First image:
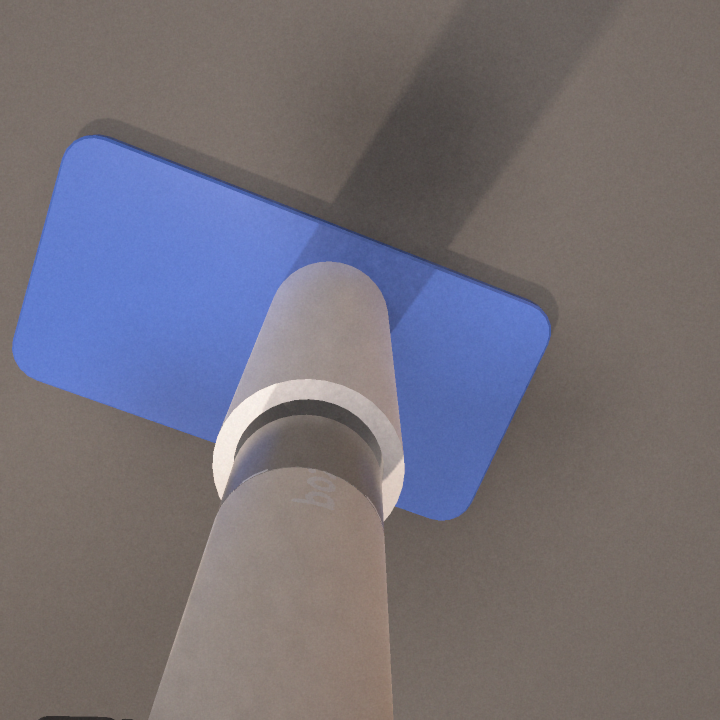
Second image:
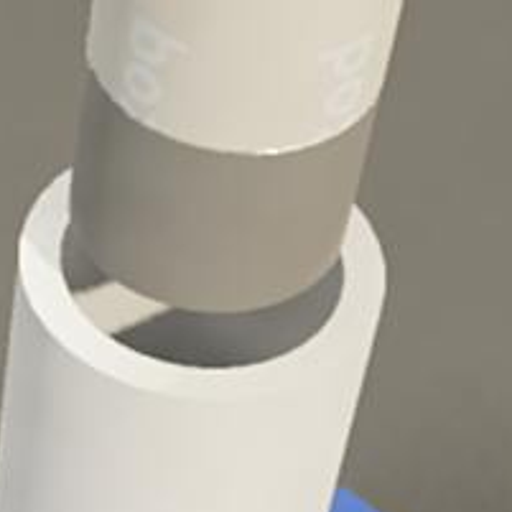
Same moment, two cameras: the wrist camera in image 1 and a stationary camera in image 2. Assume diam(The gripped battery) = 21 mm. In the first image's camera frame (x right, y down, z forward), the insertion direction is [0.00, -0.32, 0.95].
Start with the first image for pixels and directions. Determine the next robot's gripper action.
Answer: It's lined up and straight, so push it straight in.
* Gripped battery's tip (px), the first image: (306, 483)
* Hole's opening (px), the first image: (308, 469)
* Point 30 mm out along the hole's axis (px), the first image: (292, 588)
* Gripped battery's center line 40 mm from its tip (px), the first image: (280, 677)
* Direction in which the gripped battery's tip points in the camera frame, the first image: [0.00, -0.32, 0.95]
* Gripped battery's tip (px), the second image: (206, 213)
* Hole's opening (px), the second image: (201, 263)
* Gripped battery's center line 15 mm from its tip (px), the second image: (233, 63)
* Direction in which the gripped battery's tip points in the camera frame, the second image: [0.01, 0.58, 0.81]
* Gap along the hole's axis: 5.2 mm
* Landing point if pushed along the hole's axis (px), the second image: (197, 261)
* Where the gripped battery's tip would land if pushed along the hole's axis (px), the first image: (308, 467)
